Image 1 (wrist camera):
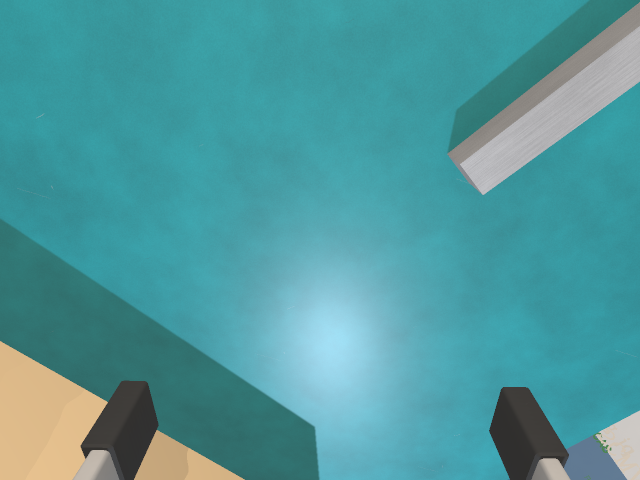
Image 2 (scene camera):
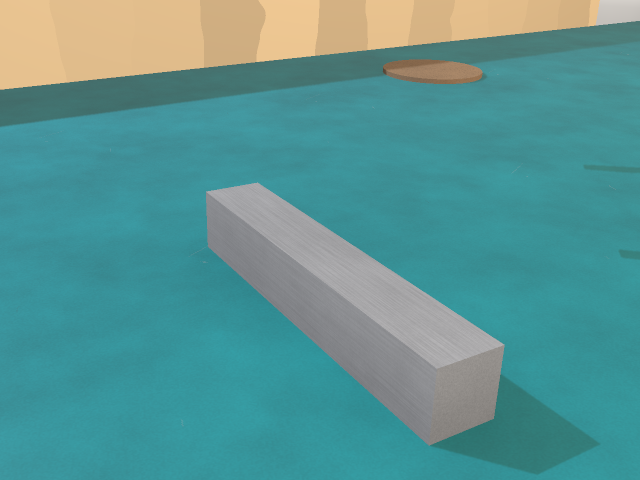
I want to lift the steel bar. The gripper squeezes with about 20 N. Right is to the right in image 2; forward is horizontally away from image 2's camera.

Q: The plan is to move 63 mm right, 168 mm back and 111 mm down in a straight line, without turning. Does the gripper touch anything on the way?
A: No
